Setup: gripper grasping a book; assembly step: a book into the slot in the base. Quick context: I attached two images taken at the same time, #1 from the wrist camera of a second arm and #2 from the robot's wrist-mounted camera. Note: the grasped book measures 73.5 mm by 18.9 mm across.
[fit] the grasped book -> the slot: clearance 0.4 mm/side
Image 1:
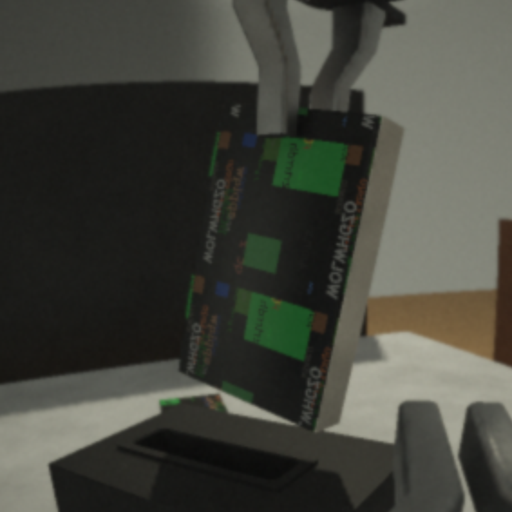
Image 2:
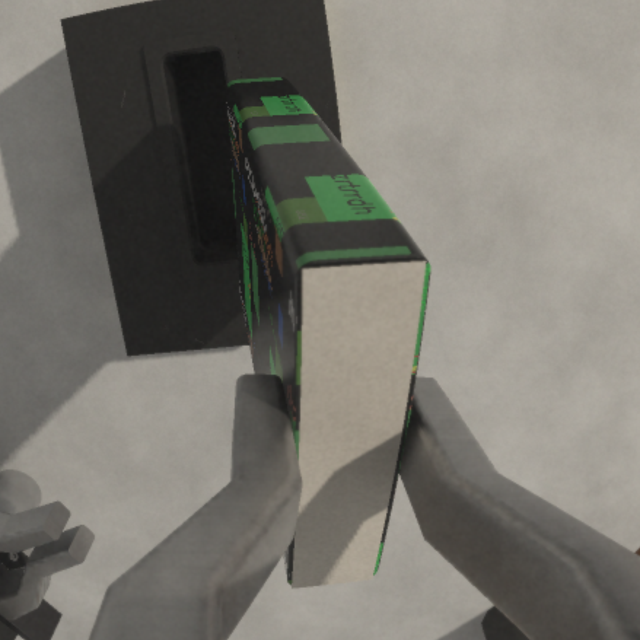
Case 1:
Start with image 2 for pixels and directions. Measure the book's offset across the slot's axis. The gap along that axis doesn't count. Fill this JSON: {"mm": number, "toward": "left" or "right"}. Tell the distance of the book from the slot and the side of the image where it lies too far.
{"mm": 19.2, "toward": "right"}
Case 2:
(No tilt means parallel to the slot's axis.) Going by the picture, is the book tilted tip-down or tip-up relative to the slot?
tip-up
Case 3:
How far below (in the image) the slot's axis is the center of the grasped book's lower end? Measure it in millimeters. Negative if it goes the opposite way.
7.3
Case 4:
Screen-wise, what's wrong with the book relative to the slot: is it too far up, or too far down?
It's too far down on the screen.
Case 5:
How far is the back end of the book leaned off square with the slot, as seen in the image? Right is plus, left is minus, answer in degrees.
7.5°
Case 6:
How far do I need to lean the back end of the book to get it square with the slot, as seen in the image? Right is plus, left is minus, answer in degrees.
-7.5°
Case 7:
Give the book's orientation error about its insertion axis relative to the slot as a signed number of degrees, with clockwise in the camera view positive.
3.9°
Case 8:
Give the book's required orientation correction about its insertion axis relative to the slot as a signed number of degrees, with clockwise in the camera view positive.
-3.9°
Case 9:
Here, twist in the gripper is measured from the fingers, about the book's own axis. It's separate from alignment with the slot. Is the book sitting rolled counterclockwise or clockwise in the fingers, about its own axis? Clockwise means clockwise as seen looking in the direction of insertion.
counterclockwise
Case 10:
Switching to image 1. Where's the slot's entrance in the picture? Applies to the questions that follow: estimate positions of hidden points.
(210, 451)
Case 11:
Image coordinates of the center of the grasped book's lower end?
(253, 395)
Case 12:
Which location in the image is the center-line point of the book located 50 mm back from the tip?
(275, 275)
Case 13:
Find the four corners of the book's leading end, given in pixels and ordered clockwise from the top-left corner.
(175, 371), (205, 365), (340, 422), (314, 433)
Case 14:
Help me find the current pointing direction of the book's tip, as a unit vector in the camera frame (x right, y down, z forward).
[-0.19, 0.93, 0.32]
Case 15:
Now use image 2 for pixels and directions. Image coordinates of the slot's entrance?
(207, 158)
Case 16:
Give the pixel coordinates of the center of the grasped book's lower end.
(264, 193)
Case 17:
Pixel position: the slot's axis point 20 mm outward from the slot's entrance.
(202, 168)
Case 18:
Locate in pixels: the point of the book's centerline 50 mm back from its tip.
(290, 269)
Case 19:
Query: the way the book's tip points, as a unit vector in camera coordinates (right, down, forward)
[0.00, -0.61, 0.79]
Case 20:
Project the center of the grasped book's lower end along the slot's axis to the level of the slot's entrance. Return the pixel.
(263, 182)
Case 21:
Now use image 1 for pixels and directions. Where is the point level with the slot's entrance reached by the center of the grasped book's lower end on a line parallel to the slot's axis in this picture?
(256, 440)
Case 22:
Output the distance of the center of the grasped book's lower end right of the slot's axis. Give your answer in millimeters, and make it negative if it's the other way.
19.1
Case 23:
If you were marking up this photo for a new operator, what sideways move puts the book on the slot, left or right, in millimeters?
Left, 19.1 mm
